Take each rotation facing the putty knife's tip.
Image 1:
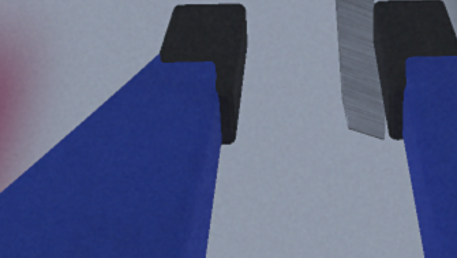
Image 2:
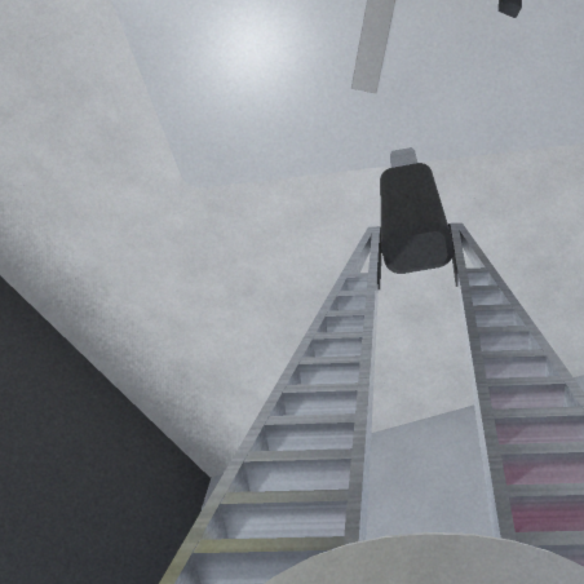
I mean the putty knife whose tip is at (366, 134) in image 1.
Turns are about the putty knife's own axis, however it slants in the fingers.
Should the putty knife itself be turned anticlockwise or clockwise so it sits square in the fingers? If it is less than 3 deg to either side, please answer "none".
anticlockwise
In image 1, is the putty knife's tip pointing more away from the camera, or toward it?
toward
